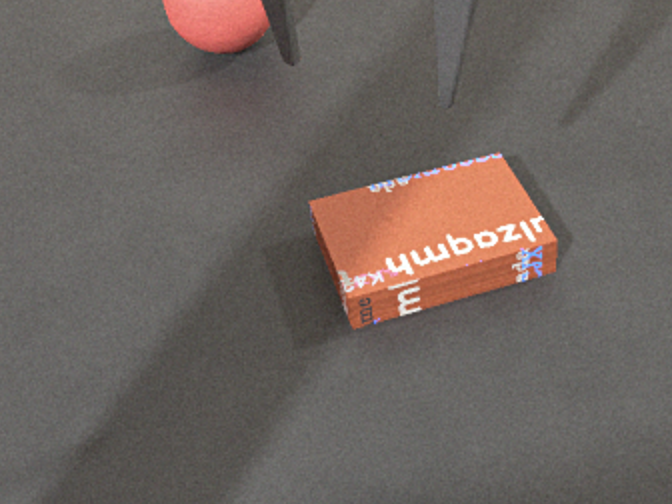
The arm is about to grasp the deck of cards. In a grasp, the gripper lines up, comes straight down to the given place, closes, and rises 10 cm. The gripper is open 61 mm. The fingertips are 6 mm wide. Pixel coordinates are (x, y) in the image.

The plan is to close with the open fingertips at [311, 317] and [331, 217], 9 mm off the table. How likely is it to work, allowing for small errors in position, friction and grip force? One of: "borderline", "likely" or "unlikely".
unlikely
